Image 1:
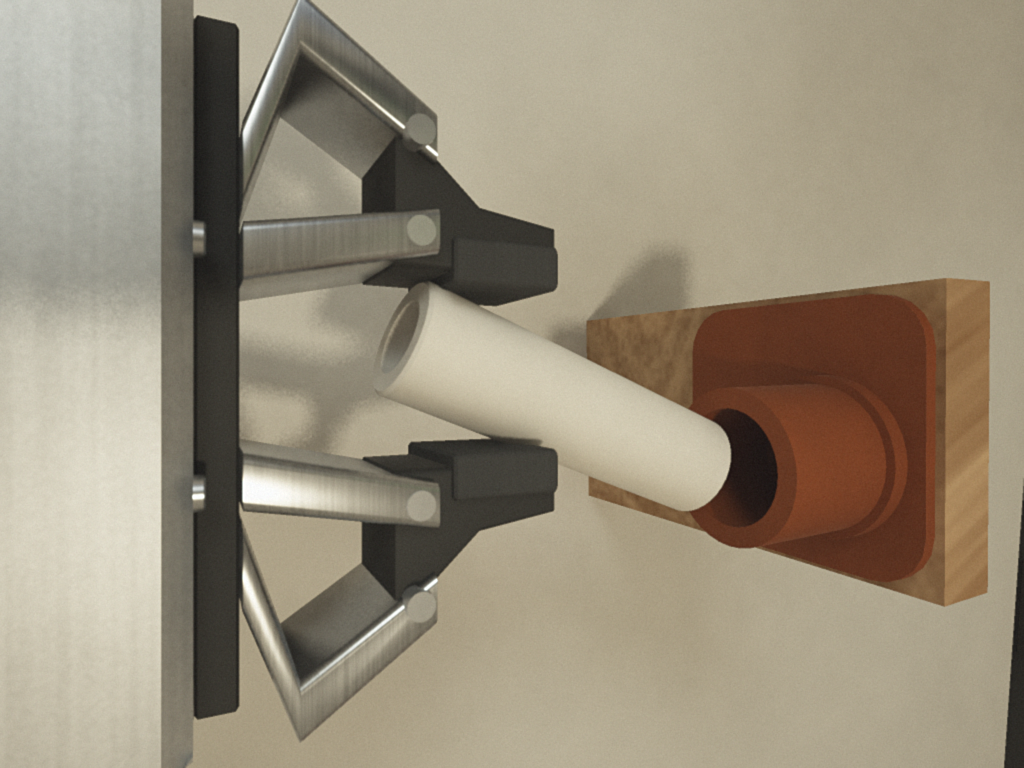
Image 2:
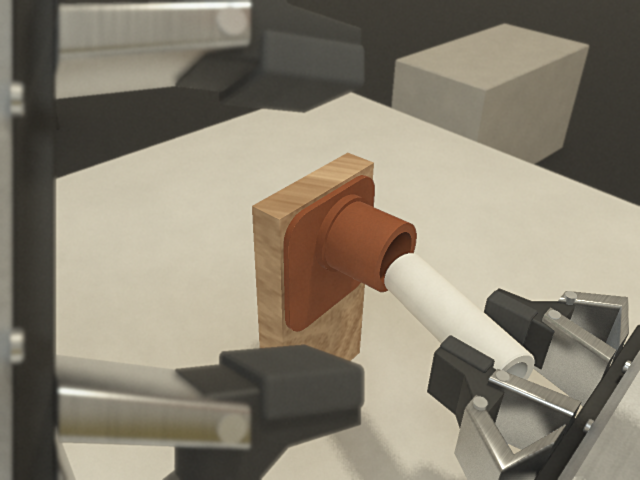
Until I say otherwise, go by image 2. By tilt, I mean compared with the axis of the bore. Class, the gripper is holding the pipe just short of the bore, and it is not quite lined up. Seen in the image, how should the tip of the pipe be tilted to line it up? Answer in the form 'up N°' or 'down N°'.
down 13.3°

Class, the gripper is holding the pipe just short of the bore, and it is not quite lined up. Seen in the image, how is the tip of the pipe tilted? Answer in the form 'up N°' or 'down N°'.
up 13.3°

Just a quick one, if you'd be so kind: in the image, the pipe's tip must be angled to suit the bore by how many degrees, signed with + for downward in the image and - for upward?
+13.3°

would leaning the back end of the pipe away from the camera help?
yes

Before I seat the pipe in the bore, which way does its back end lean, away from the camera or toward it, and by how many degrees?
Toward the camera, by 18.6 degrees.

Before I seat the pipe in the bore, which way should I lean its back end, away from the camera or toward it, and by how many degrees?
Away from the camera, by 18.6 degrees.

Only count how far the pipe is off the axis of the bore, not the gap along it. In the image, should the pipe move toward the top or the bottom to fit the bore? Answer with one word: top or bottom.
top

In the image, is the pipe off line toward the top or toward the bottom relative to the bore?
Toward the bottom

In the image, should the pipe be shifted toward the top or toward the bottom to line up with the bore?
Toward the top

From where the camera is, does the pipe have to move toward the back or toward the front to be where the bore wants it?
front

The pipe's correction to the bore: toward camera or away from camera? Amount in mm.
Toward camera, 3.6 mm.

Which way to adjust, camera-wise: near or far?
Near.
